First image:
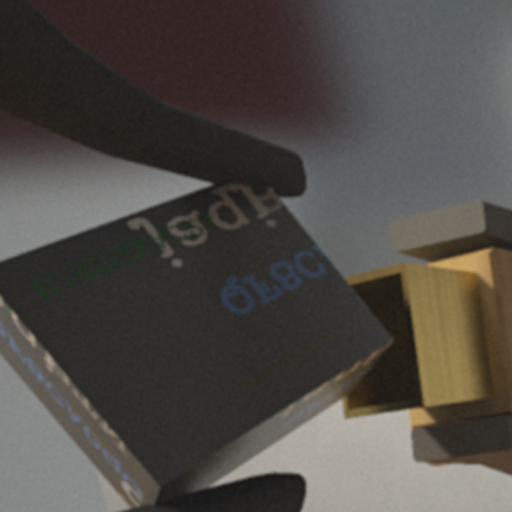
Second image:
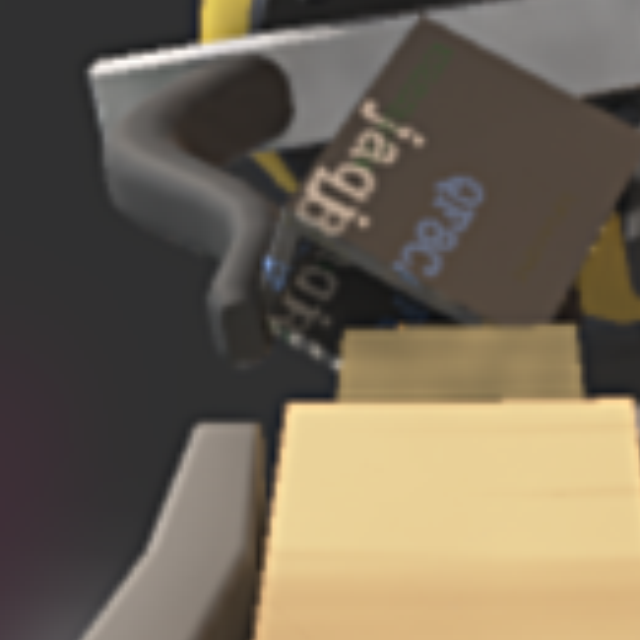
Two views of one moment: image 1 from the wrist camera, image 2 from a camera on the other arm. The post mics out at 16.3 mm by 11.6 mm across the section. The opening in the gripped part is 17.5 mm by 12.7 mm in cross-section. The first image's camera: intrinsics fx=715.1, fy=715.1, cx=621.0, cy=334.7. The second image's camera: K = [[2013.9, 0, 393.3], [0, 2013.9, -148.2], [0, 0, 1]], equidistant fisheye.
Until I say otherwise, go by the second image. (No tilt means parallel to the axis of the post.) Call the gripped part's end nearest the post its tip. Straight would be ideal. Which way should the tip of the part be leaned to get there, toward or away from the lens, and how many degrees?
Toward the lens, 23°
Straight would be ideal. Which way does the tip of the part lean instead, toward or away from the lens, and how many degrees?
Away from the lens, 23°
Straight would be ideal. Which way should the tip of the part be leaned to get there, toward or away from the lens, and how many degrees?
Toward the lens, 23°
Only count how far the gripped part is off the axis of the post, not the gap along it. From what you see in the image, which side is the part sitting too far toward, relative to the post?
The left
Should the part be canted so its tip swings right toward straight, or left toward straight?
Right
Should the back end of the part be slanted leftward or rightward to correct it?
It should be slanted leftward.
